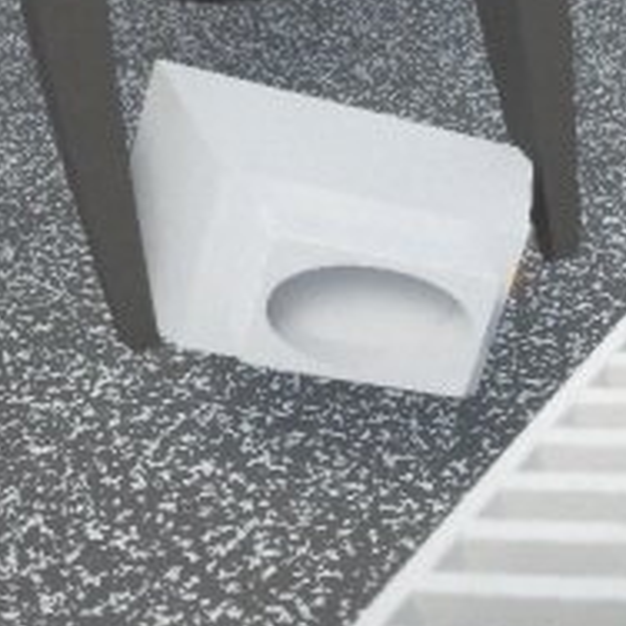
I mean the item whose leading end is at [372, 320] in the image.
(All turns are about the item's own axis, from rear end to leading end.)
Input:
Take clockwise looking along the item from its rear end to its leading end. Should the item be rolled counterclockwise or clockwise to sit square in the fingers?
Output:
Clockwise
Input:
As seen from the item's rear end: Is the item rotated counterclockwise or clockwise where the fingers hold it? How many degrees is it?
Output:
19° counterclockwise
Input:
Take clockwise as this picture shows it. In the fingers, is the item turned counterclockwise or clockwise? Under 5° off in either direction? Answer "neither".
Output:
Clockwise
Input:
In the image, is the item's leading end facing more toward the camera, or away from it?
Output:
Toward
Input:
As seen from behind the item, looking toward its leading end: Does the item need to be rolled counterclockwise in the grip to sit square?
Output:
No
